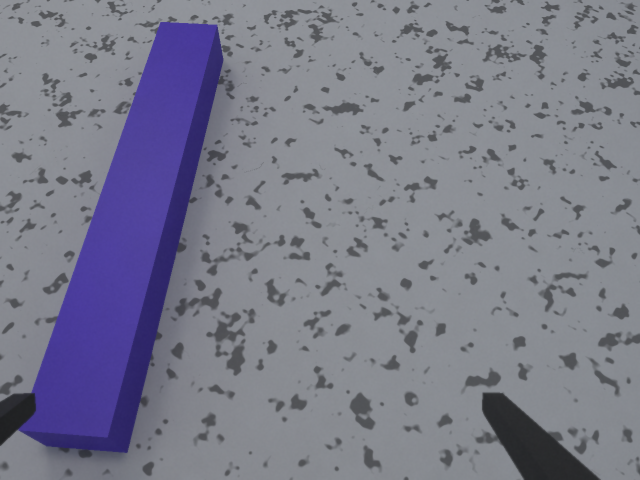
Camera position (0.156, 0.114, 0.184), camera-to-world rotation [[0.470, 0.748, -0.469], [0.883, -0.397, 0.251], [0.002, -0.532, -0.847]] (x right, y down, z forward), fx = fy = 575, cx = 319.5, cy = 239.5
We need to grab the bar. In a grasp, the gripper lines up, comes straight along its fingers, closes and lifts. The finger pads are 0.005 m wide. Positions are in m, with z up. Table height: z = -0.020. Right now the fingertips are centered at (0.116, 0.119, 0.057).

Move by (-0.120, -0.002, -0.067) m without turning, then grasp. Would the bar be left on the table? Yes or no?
No

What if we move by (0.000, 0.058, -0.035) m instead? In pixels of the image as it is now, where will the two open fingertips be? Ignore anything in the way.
(278, 345) and (610, 345)

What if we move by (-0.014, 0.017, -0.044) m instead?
(141, 377) and (464, 376)

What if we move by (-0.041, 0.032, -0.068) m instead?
(173, 316) and (441, 316)
